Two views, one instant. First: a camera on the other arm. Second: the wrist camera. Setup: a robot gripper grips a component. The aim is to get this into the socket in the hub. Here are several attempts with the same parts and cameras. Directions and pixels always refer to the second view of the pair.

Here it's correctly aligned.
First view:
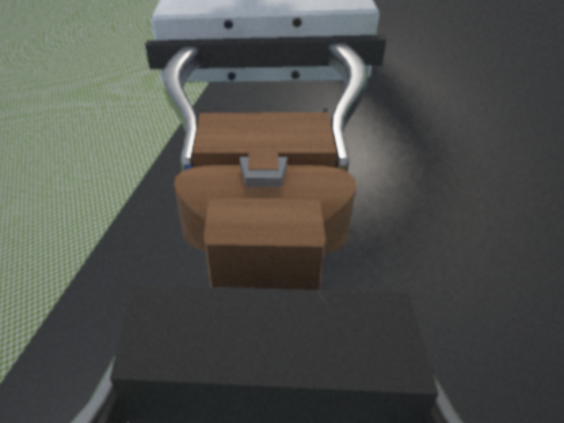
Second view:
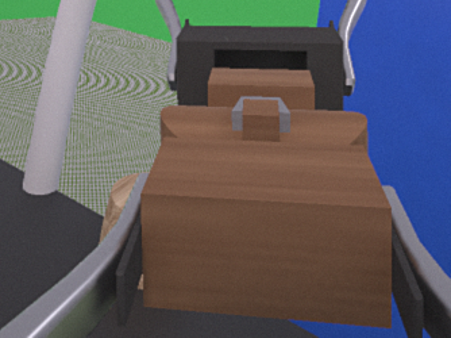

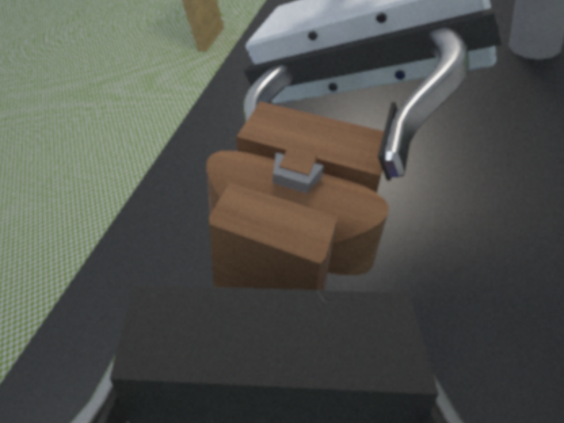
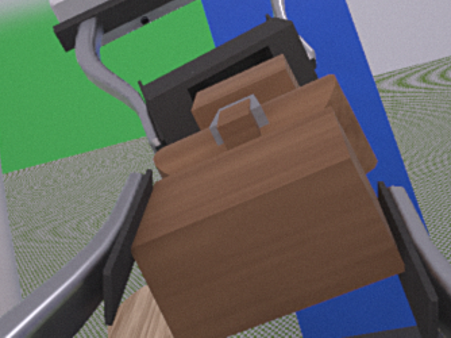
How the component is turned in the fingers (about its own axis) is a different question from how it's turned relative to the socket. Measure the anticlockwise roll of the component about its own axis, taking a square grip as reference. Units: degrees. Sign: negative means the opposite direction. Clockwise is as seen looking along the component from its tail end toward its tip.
26
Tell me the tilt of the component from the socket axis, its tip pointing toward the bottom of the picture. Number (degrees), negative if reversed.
-9
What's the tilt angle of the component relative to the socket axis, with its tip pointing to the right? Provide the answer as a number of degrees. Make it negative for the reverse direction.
18
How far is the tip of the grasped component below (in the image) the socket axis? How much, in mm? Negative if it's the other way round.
-2
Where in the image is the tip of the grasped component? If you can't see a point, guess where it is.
(261, 114)
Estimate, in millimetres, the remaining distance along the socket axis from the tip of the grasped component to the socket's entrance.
14 mm

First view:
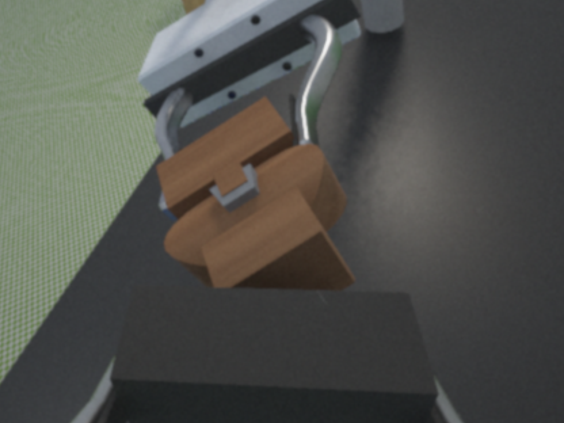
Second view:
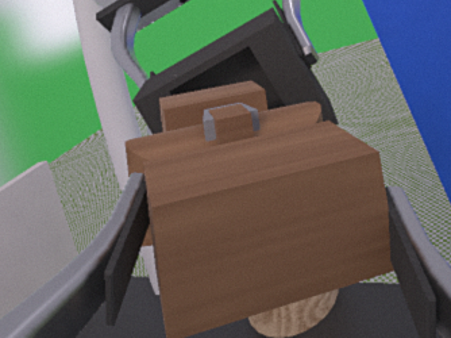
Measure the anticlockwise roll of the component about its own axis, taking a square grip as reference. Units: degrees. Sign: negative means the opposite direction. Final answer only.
8
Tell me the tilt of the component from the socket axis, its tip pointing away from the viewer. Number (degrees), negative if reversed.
13
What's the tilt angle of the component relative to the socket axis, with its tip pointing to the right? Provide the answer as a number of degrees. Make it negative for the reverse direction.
-17
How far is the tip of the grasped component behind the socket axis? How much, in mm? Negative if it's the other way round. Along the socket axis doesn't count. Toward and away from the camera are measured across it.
5
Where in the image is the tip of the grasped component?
(211, 136)
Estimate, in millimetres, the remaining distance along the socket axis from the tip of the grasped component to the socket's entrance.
13 mm

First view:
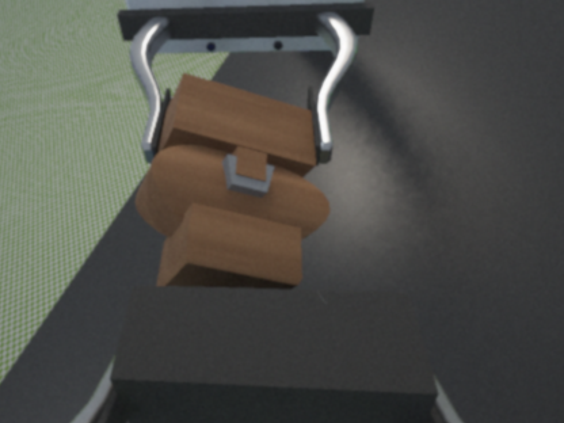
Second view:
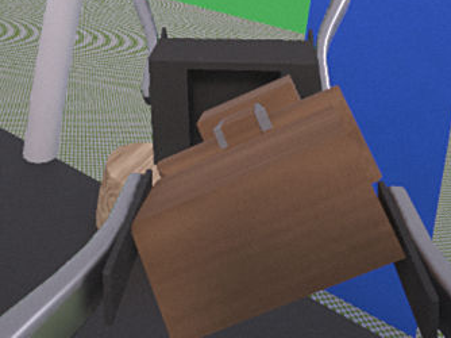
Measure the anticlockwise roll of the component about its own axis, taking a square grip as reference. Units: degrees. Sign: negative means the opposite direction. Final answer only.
24
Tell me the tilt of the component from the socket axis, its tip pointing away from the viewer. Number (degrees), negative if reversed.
16
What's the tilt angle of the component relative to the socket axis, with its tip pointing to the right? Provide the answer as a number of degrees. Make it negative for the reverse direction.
3
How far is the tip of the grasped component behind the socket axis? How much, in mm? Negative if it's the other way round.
0
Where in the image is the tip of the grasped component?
(266, 138)
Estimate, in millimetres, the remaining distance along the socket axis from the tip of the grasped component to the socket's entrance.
12 mm

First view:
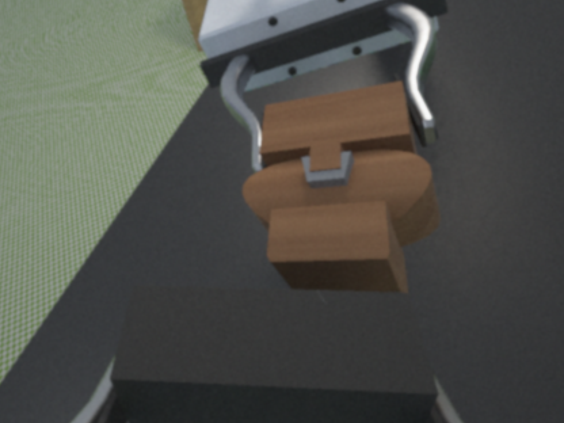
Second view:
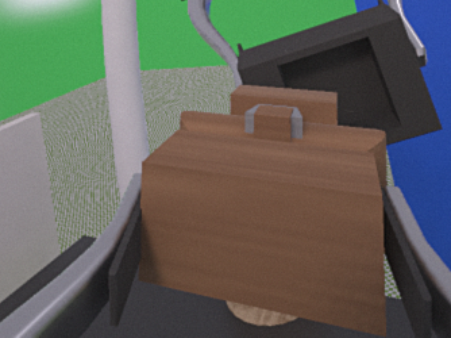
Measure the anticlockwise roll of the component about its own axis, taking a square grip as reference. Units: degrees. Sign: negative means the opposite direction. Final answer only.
-1
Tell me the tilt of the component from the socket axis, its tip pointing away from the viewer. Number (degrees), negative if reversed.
11
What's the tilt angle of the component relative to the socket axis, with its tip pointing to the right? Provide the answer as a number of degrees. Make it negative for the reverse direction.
7
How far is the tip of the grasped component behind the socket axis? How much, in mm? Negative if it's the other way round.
3
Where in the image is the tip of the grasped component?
(287, 137)
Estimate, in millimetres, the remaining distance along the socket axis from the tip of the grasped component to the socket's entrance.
15 mm
